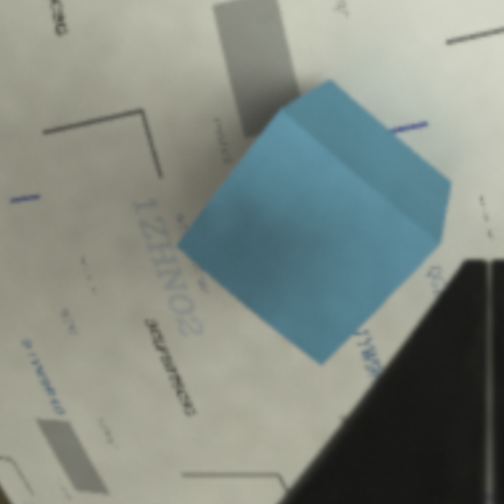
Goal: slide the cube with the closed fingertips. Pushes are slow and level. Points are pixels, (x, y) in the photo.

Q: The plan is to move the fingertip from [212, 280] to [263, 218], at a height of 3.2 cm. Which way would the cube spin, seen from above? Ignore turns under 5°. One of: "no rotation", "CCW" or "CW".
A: CW

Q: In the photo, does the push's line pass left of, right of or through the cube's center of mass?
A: Left of it

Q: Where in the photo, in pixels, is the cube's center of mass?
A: [323, 213]
